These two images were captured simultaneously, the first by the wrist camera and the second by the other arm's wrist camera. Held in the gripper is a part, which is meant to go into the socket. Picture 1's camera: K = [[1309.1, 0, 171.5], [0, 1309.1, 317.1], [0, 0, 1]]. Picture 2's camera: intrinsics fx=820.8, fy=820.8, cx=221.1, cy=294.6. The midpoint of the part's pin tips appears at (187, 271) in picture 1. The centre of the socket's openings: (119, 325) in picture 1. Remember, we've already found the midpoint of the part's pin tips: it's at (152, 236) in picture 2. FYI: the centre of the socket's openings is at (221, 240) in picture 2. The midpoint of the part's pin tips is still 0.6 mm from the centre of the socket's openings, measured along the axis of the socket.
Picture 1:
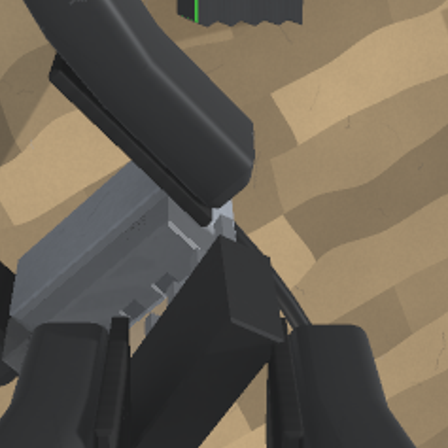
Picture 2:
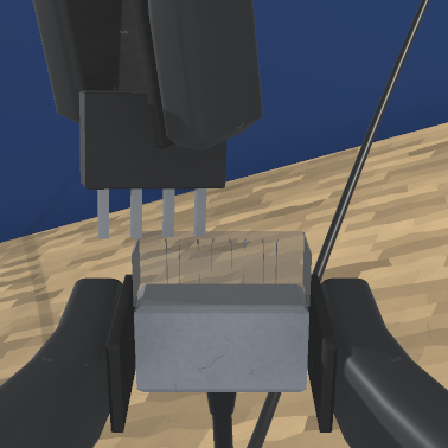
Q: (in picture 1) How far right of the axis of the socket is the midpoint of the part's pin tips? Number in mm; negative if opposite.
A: 7.7

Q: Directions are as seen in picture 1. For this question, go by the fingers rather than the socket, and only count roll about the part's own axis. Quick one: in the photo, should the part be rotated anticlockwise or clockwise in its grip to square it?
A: It should be rotated anticlockwise in its grip.

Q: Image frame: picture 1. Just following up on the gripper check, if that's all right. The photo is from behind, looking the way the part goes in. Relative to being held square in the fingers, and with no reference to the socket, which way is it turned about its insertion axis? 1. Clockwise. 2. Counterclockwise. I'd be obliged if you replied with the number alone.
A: 1

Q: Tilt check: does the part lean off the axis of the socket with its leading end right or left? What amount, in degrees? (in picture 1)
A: Left, 2°

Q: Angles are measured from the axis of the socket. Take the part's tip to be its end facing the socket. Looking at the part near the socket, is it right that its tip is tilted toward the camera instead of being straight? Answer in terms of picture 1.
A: Yes

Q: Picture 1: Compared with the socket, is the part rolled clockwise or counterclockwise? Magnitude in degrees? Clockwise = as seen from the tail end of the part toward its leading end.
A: Counterclockwise, 16°

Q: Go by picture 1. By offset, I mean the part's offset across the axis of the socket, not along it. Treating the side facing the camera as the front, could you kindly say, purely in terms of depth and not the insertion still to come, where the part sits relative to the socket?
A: In front of it

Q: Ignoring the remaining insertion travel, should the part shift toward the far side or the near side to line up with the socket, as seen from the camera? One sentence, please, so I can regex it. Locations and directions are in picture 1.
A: It should shift toward the far side.

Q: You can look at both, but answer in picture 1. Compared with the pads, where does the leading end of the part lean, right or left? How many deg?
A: Left, 4°
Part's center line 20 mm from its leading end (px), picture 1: (198, 392)
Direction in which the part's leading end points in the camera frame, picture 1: [-0.05, -0.63, 0.78]
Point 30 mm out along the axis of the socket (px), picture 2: (221, 39)
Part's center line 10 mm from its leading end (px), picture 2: (153, 172)
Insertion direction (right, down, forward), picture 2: [0.00, 0.94, 0.35]
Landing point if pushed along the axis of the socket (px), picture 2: (152, 240)
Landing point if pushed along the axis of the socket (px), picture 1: (187, 268)
